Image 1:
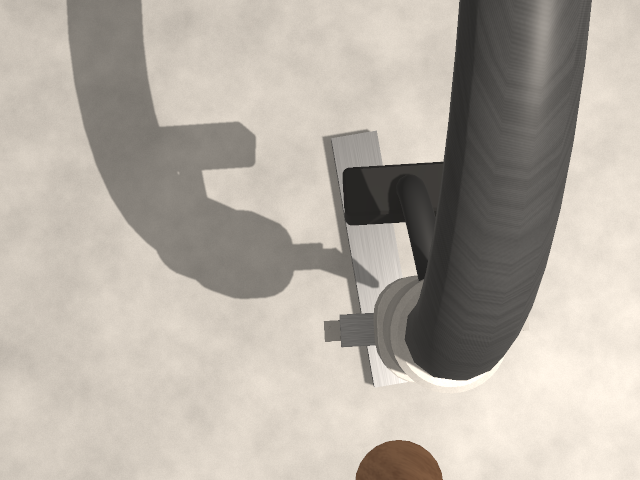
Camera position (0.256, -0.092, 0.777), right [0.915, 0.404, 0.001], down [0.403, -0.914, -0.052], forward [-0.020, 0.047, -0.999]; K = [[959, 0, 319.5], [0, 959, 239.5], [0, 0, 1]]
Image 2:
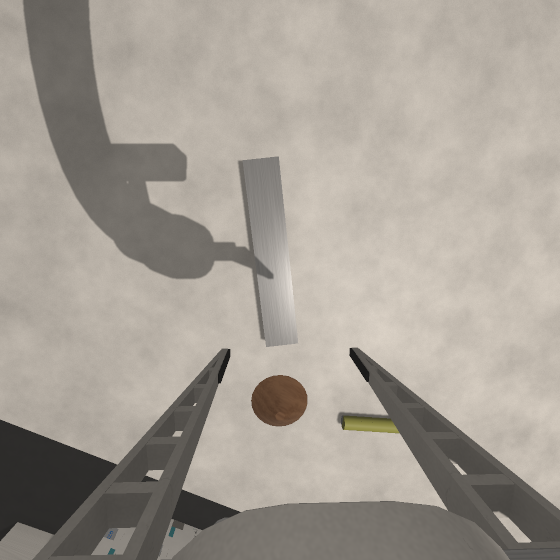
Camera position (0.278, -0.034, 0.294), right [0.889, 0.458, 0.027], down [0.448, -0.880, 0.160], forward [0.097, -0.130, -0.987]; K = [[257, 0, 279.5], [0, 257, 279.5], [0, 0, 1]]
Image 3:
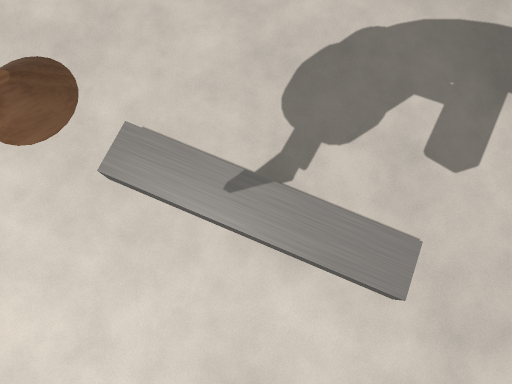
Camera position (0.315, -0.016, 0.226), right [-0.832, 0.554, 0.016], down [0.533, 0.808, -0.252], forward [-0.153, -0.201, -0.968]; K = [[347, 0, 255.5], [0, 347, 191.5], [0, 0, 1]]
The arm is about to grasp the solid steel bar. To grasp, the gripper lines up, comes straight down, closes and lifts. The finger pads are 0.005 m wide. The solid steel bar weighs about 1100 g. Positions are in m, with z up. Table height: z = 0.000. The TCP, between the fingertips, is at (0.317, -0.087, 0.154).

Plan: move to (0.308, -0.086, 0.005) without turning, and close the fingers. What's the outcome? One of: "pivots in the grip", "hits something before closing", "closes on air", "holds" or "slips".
pivots in the grip

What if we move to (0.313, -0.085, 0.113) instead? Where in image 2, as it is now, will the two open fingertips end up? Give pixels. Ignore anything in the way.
(237, 323) and (331, 323)

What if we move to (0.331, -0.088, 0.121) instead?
(255, 341) and (352, 341)

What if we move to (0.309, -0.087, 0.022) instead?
(243, 295) and (307, 295)

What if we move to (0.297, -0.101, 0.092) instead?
(213, 324) and (298, 323)

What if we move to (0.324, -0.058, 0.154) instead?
(265, 314) and (386, 313)

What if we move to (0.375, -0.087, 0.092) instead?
(306, 349) and (387, 349)

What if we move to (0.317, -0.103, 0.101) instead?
(232, 340) and (320, 339)
